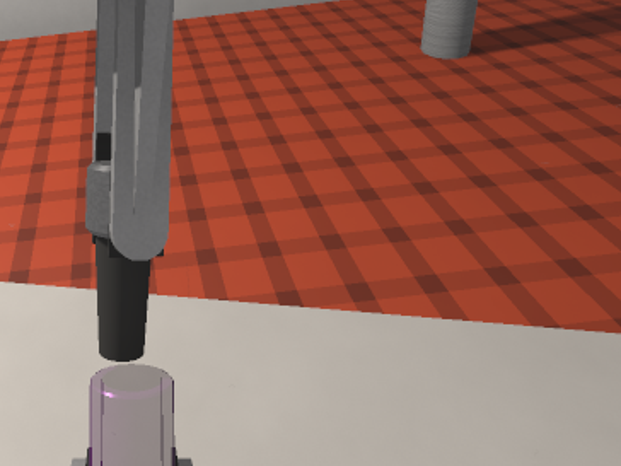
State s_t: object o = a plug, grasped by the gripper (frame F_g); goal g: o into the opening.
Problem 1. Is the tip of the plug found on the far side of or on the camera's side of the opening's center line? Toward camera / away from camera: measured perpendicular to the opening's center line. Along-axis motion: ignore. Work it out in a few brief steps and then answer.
Leading end at [121, 351], opening at [131, 378]
Gap along the axis ≈ 3.3 mm
Pushed straight in, it lands at [121, 369]
Its miss has a component of 9.5 px away from the camera
Scale that way ≈ 2.04 px/mm
Offset = 9.5 / 2.04 = 4.7 mm
Answer: far side
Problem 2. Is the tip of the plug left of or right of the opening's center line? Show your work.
Leading end at [121, 351], opening at [131, 378]
Gap along the axis ≈ 3.3 mm
Pushed straight in, it lands at [121, 369]
Its miss has a component of 10.4 px left
Scale that way ≈ 5.18 px/mm
Offset = 10.4 / 5.18 = 2.0 mm
Answer: left
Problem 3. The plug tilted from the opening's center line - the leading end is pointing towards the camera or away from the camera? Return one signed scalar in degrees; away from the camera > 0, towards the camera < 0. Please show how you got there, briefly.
If it were straight, the plug would be seen about 72° from end-on
It's seen about 67° from end-on
Its back end leans 72 - 67 = 5° towards the camera, so its leading end points away from the camera
Answer: 5
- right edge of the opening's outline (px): [162, 378]
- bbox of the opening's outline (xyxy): [101, 367, 162, 391]
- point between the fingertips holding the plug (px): [125, 249]
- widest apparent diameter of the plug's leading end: 45 px
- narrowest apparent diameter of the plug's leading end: 20 px
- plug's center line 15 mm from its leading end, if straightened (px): [121, 272]
